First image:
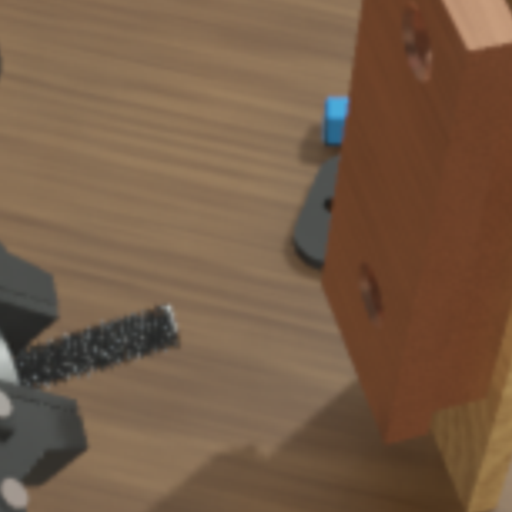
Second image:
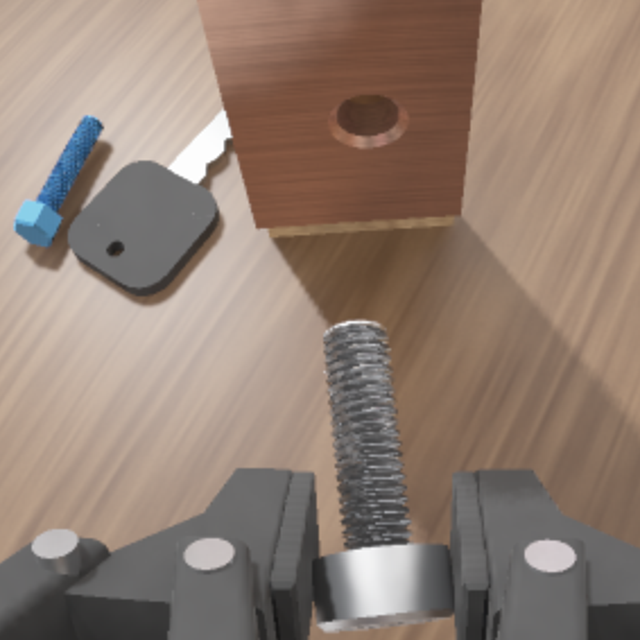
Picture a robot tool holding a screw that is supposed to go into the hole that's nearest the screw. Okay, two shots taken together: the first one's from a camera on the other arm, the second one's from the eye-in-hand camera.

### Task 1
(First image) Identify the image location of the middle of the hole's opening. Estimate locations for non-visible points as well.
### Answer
(371,294)
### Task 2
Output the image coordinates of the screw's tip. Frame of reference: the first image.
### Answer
(173,324)
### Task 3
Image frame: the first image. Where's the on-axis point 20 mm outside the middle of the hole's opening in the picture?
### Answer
(252,321)
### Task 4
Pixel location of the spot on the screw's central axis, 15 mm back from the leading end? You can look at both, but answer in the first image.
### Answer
(82,352)
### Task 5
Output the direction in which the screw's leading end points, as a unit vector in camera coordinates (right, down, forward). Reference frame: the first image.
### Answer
[0.93, -0.28, 0.23]
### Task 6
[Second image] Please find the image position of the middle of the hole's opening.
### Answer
(368,122)
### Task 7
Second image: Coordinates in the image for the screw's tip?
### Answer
(355,332)
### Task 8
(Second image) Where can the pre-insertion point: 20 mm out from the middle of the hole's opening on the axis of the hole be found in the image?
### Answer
(376,242)
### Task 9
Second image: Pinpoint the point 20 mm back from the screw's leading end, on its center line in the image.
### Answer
(373,498)
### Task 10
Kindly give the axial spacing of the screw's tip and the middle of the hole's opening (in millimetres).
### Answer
32.1
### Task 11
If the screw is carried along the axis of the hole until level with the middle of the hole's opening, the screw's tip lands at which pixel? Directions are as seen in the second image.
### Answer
(345,127)
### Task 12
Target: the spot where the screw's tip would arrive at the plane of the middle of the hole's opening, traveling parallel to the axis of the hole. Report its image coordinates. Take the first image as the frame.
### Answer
(363,281)
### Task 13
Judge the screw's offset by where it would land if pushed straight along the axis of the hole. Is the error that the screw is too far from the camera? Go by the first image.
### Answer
Yes
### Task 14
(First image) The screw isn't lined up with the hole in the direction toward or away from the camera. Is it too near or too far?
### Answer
Too far
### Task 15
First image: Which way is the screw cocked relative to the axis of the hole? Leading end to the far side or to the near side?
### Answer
near side
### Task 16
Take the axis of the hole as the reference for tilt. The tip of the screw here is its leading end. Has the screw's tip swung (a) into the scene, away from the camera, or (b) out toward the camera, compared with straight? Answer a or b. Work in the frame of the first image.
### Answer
b
